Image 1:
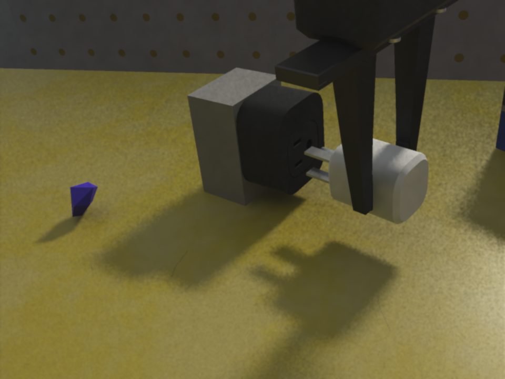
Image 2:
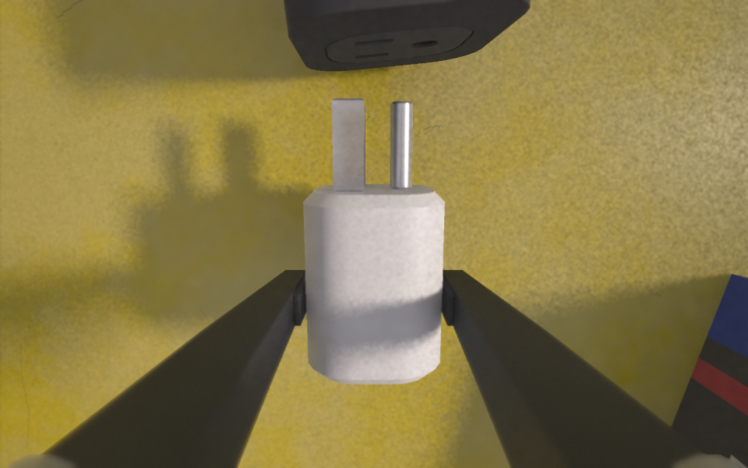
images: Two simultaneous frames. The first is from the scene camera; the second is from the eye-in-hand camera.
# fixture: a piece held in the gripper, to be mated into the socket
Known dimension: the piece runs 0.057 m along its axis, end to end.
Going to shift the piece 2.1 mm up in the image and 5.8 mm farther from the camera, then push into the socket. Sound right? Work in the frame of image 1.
Not yet. Swing the piece's back end 3° up in the image and 5° farther from the camera, pivoting on its tip. Turn it 2° clockwise, as seen from its back end. Then make that move, and guide it straight in.
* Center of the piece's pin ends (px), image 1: (314, 156)
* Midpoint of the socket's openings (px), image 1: (303, 148)
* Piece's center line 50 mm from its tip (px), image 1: (400, 185)
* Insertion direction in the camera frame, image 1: [-0.79, -0.26, 0.55]
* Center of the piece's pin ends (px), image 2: (374, 101)
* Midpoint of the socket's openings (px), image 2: (396, 47)
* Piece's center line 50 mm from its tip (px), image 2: (374, 325)
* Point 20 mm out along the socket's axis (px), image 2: (405, 143)
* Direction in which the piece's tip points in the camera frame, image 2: [0.00, -0.98, -0.19]
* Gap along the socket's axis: 10.7 mm
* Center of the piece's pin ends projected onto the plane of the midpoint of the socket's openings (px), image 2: (368, 48)
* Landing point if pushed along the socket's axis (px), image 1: (297, 151)
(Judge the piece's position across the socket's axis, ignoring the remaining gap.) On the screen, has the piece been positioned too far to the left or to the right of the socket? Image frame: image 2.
It has been positioned too far to the left.
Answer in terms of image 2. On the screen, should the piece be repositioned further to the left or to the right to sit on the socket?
It should be repositioned further to the right.
